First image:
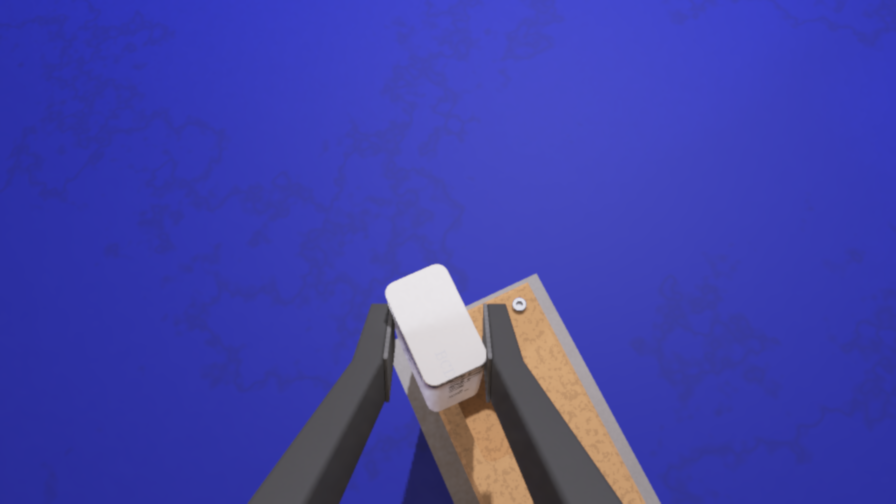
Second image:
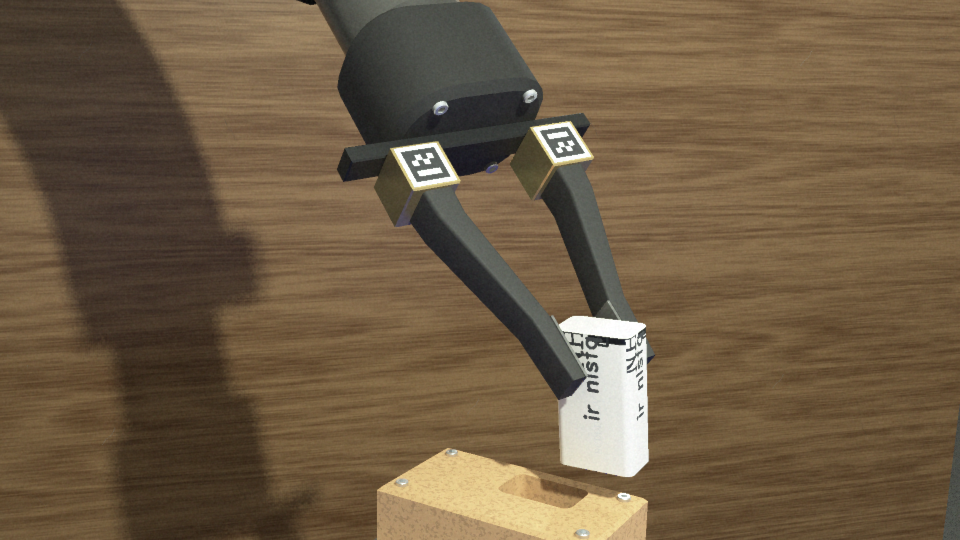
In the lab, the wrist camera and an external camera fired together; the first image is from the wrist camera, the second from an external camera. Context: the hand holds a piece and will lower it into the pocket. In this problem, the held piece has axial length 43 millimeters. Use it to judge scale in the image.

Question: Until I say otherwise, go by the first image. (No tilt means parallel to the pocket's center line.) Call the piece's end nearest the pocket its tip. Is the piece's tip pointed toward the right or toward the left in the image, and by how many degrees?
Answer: Toward the left, 5°

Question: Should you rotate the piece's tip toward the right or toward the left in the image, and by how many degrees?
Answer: Toward the right, 5°

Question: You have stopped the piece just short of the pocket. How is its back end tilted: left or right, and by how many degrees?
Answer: Right, 5°

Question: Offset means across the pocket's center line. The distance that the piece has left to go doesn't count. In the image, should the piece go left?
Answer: No

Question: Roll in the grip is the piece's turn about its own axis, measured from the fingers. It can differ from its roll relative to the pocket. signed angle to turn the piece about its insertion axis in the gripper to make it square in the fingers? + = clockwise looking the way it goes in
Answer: +25°

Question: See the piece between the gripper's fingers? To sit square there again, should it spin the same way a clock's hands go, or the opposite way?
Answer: It should spin the same way as a clock's hands, by 25°.

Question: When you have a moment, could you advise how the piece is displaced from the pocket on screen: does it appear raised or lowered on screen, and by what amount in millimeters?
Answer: Raised, 11.4 mm

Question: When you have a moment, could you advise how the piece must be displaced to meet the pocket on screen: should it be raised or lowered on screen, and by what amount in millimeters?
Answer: Lowered, 11.4 mm
